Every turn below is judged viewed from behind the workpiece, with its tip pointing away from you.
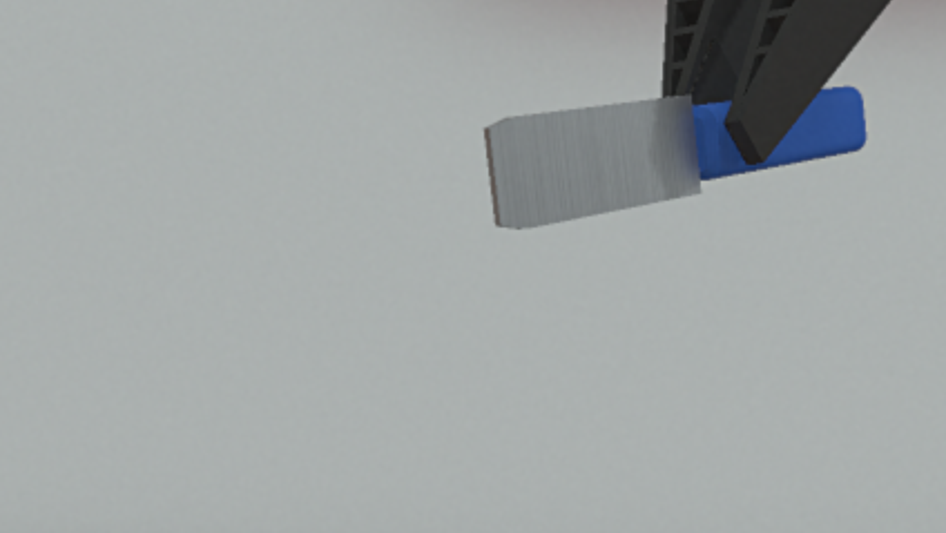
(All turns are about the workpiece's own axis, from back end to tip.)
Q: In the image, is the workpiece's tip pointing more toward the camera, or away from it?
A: toward

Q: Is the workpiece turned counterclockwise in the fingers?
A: yes
